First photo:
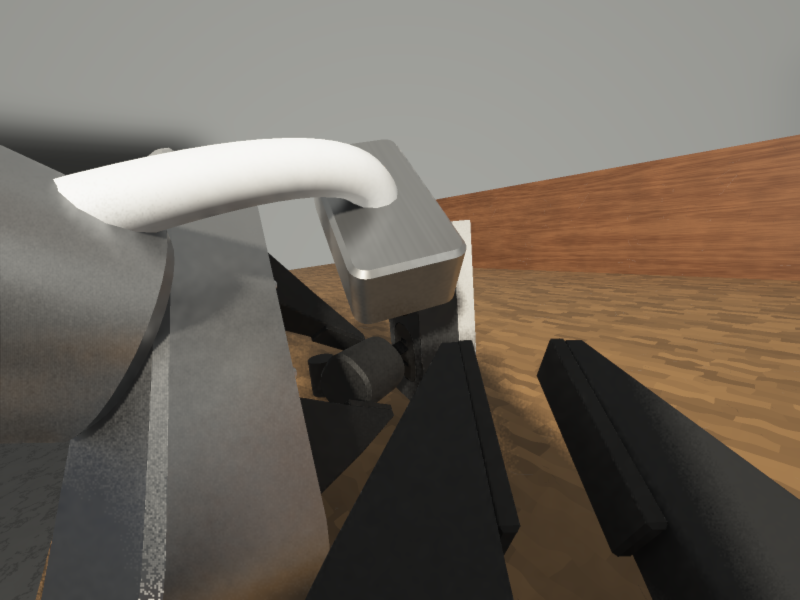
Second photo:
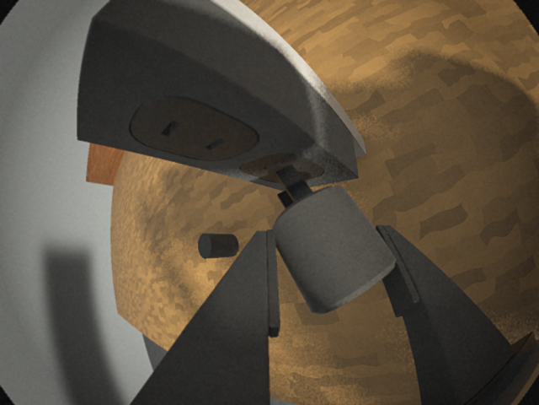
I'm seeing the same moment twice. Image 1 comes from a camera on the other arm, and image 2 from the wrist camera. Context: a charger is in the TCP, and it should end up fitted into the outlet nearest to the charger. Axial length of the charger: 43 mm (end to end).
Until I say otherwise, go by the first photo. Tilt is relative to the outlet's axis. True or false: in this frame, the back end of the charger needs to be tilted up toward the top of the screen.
True
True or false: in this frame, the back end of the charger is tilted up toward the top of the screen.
False
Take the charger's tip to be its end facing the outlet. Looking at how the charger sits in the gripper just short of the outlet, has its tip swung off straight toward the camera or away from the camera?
Its tip has swung 32° away from the camera.
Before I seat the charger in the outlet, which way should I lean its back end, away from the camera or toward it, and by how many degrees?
Away from the camera, by 32 degrees.
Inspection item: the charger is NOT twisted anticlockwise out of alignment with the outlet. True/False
True
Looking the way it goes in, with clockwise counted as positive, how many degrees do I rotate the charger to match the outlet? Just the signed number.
-41
